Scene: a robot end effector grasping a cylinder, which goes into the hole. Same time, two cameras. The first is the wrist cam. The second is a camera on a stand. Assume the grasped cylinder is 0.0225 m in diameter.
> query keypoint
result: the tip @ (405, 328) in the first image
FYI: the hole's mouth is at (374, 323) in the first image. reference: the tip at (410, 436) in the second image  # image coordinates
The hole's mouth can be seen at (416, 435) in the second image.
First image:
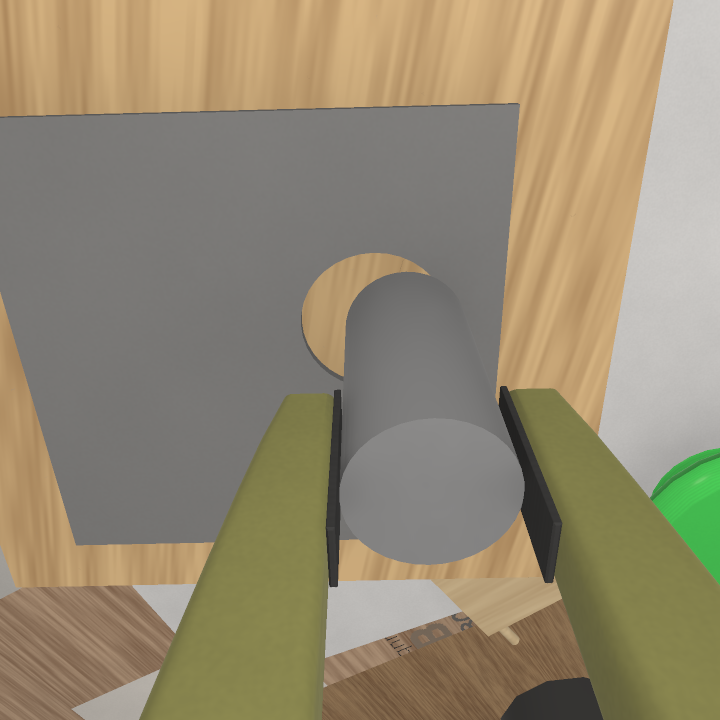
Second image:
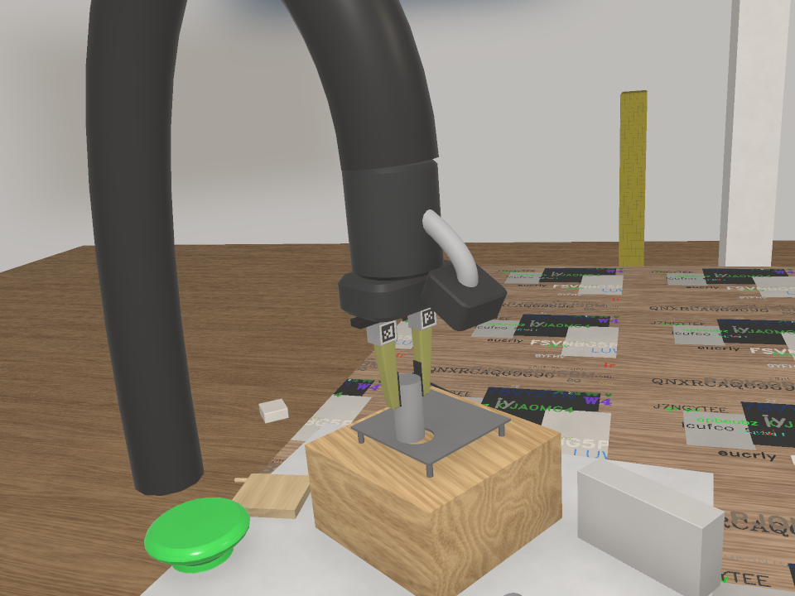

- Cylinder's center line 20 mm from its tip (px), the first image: (413, 381)
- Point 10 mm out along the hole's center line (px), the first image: (376, 347)
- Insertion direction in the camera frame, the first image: [0.00, -0.46, 0.89]
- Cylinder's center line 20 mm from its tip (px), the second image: (408, 413)
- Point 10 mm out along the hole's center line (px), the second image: (415, 424)
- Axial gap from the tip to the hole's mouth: 2 mm
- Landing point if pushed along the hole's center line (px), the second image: (410, 438)
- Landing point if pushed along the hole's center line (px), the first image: (404, 325)
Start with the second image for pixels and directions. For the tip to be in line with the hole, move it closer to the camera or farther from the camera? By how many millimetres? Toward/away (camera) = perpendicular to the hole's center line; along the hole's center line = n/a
3 mm farther
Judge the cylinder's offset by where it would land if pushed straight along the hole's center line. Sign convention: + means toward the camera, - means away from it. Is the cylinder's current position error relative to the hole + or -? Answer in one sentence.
The error is +.
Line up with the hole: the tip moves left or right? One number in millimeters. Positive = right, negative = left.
5
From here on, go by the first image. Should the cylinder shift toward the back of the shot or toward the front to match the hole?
Toward the front
